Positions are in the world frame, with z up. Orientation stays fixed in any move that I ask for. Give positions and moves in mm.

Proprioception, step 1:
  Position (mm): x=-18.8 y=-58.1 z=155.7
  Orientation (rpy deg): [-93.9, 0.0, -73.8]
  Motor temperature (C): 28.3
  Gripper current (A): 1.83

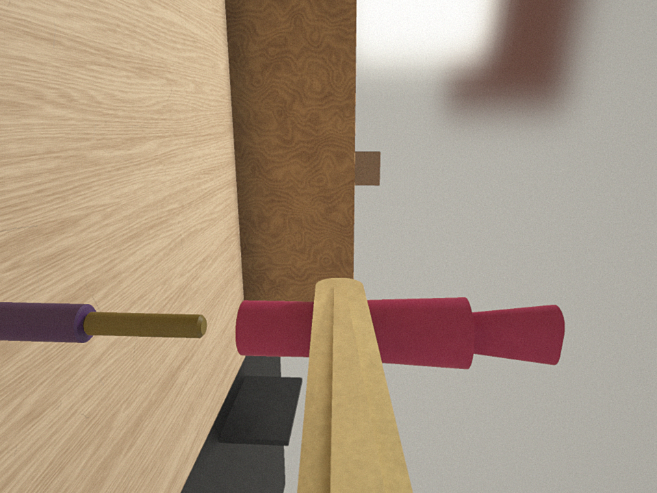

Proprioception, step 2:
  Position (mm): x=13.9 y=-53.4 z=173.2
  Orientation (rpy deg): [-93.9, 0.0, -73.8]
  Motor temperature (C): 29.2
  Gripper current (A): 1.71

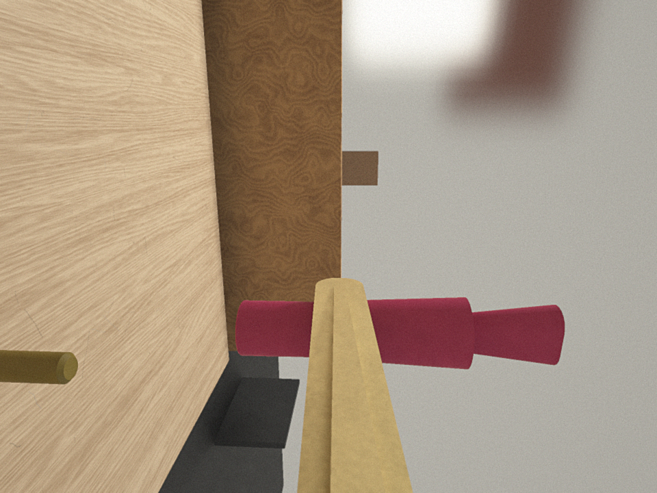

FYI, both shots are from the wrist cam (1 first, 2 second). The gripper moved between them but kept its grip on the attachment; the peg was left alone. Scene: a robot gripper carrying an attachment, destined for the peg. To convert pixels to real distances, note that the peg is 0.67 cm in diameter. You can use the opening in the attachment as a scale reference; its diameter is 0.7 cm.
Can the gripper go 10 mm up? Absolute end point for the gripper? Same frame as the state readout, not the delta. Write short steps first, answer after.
Now at x=13.9 y=-53.4 z=173.2
Move by x=0.0 y=0.0 z=10.0
x: 13.9 + 0.0 = 13.9
y: -53.4 + 0.0 = -53.4
z: 173.2 + 10.0 = 183.2
Answer: x=13.9 y=-53.4 z=183.2
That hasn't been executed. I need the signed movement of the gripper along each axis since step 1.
x=32.7 y=4.7 z=17.5
